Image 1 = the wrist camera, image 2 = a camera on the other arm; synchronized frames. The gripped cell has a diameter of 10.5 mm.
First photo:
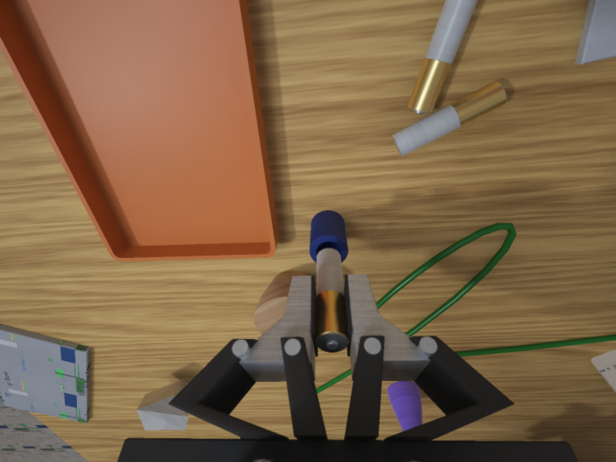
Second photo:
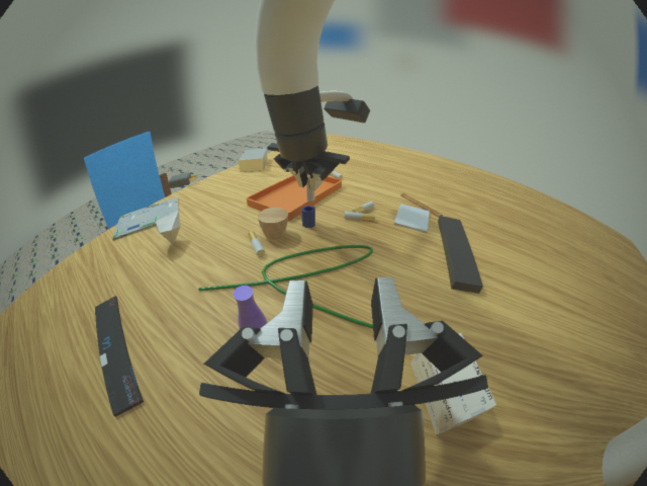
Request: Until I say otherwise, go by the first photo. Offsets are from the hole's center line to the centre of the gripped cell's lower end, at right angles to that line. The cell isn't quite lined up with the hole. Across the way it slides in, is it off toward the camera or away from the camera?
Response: toward

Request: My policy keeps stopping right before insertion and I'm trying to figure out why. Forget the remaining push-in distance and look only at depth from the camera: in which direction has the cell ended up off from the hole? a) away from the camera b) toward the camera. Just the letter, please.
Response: b

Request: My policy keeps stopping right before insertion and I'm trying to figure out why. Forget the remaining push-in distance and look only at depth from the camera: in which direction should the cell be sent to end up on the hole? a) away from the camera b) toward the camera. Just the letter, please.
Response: a
